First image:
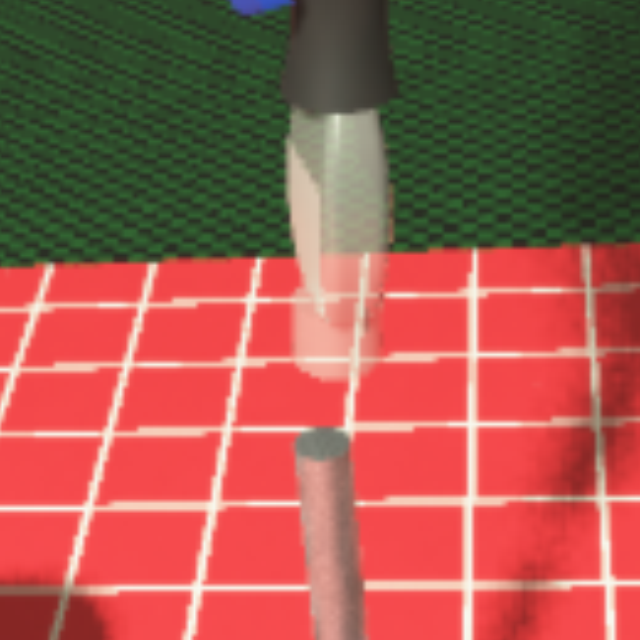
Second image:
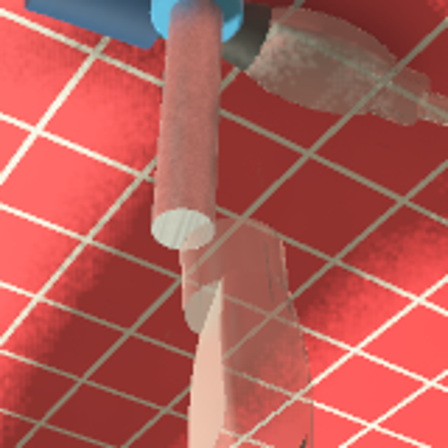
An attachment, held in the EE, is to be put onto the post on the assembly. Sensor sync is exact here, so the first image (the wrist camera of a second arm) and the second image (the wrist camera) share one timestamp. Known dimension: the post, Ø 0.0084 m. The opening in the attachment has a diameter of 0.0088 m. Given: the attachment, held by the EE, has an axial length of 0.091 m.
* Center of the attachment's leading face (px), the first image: (337, 357)
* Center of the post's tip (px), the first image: (322, 443)
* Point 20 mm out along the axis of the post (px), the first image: (310, 324)
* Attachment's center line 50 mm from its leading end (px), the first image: (339, 24)
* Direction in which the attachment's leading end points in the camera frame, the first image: [0.03, 0.82, 0.57]
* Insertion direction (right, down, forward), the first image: [0.11, 0.80, 0.60]
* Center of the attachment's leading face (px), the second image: (231, 249)
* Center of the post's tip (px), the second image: (183, 229)
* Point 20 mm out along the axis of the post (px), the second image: (176, 351)
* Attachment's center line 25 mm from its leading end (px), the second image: (247, 416)
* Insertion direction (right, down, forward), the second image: [0.00, -0.88, 0.48]
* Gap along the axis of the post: 8.6 mm
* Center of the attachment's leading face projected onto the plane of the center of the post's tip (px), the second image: (233, 198)
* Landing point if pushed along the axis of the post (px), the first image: (341, 407)
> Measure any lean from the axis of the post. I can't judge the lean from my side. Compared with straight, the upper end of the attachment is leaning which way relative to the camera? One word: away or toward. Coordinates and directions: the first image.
away
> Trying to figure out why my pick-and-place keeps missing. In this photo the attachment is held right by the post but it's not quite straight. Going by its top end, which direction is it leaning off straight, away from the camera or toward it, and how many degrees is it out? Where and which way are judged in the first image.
Away from the camera, 2°
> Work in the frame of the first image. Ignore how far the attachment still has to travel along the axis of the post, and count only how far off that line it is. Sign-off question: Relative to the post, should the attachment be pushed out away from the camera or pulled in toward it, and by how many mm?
In toward the camera, 8.5 mm
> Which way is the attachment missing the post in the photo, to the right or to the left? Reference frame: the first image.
It's missing it to the right.
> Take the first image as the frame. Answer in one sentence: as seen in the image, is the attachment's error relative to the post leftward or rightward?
Its error is rightward.
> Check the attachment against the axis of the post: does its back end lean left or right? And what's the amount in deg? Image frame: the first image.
Right, 5°
